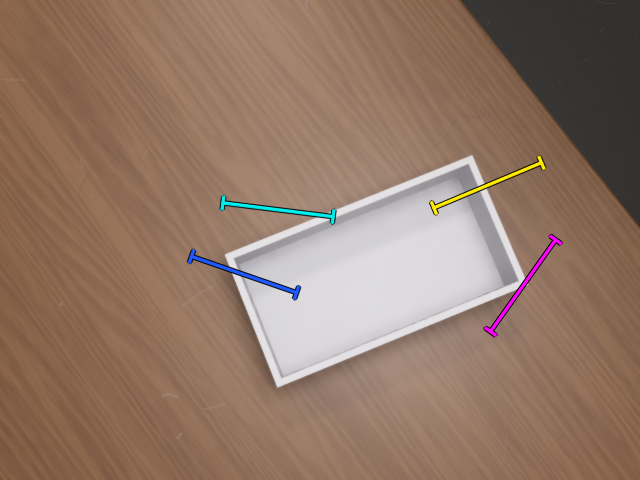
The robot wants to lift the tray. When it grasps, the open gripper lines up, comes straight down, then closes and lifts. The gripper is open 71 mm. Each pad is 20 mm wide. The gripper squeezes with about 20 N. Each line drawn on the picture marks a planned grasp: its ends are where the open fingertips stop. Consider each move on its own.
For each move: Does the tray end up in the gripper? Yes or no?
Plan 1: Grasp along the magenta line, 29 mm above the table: No
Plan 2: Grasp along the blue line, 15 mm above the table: Yes
